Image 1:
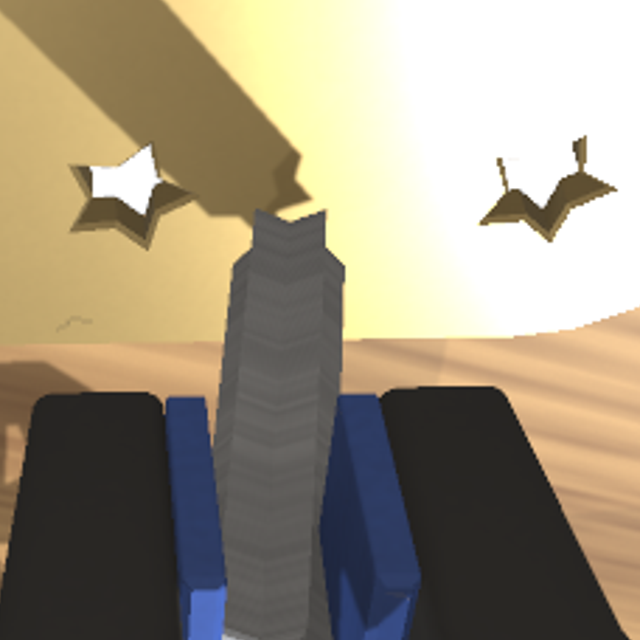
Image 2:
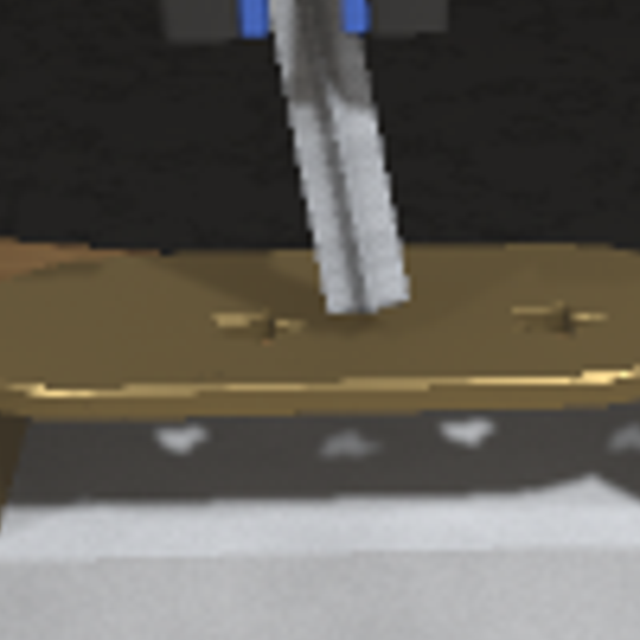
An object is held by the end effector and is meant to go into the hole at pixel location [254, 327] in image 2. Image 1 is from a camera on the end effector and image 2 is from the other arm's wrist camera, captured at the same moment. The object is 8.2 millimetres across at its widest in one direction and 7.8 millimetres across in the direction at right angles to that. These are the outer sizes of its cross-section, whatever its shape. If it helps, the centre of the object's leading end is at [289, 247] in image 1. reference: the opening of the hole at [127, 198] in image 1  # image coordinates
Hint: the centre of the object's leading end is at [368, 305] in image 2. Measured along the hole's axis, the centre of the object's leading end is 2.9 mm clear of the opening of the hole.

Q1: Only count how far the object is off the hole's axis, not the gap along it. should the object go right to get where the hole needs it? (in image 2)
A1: no

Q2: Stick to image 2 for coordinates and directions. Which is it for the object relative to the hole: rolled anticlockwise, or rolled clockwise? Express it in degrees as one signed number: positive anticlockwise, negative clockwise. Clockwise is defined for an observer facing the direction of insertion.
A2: -14

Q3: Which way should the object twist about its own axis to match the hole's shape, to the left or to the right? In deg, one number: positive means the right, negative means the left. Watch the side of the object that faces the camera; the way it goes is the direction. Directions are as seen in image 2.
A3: +14
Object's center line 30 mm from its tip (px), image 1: [268, 538]
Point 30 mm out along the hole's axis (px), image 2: [238, 46]
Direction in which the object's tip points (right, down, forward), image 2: [0.20, 0.91, 0.35]

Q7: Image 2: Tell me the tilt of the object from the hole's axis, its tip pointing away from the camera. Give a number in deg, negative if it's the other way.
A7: -8

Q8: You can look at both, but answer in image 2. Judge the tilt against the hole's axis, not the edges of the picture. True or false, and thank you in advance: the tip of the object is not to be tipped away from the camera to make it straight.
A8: False
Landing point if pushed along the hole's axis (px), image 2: [369, 332]

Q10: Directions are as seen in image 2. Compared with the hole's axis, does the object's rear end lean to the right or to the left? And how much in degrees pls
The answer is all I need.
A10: Left, 8°

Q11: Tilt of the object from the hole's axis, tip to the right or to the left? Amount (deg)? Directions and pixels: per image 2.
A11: Right, 8°
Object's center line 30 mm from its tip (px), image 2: [313, 16]

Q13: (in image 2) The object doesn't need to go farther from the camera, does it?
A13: Yes, it does.
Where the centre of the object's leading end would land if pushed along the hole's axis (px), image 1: [285, 219]
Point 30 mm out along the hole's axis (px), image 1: [143, 528]
